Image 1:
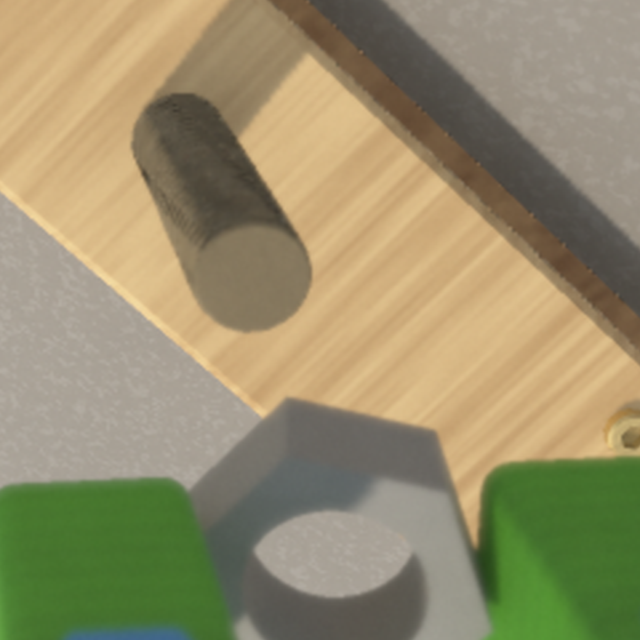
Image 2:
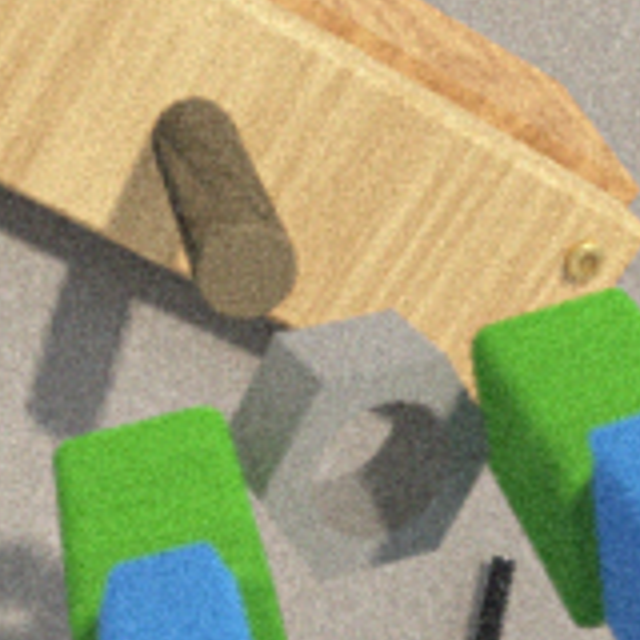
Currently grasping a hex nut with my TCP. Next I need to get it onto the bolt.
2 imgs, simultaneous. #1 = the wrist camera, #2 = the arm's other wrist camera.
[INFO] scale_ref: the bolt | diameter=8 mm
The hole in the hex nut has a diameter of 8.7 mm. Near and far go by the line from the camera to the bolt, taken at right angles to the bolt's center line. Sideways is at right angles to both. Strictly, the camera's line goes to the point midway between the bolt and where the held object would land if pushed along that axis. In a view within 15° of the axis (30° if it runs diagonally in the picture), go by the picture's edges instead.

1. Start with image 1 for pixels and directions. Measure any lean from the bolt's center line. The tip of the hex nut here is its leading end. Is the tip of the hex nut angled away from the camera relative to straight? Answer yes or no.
yes

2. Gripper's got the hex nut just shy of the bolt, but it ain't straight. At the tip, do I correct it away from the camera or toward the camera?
Toward

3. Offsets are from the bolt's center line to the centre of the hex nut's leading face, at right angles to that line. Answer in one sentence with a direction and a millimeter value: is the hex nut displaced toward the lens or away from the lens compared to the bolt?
It is displaced 1.8 mm away from the lens.

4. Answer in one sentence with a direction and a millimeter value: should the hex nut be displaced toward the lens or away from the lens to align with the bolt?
It should be displaced 1.8 mm toward the lens.

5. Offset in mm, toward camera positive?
-1.8 mm

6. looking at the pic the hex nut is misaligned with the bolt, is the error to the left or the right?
to the left

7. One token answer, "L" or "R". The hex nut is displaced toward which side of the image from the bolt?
L

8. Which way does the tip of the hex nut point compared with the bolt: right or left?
Right

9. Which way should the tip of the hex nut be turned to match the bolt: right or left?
Left
